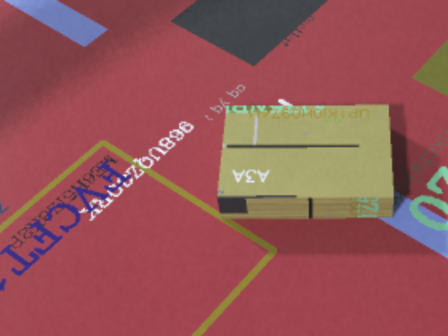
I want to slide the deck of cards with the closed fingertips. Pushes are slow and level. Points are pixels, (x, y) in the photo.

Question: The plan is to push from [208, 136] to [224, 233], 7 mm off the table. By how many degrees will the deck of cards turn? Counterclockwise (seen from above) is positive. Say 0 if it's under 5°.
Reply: 10
